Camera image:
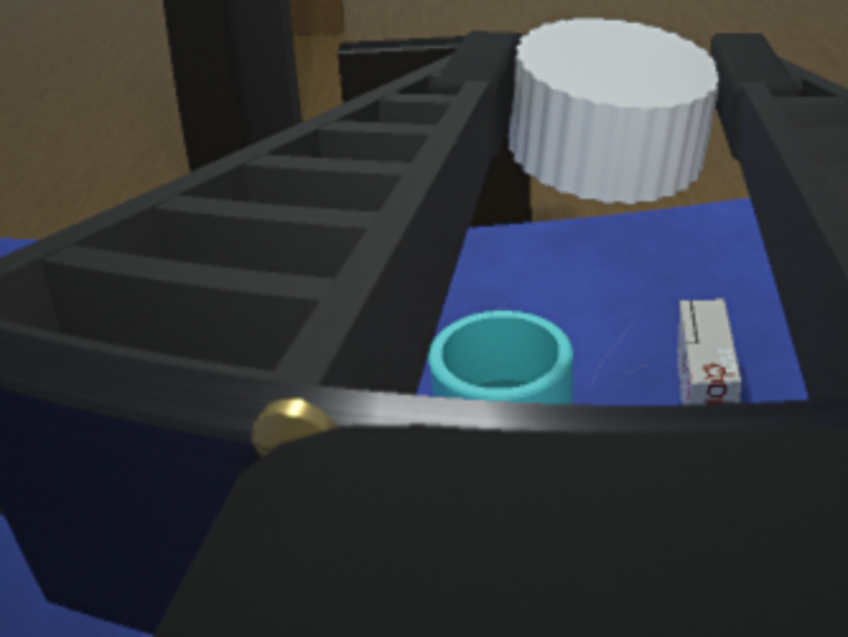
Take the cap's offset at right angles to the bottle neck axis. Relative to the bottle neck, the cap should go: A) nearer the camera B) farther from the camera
A
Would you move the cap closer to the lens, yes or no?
Yes
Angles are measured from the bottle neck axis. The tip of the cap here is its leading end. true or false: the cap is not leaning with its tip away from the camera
false
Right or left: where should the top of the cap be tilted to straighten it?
left
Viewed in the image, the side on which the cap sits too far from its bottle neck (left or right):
Right
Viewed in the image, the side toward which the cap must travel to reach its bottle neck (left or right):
Left
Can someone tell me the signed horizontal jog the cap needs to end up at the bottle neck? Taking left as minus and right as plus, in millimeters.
-21 mm
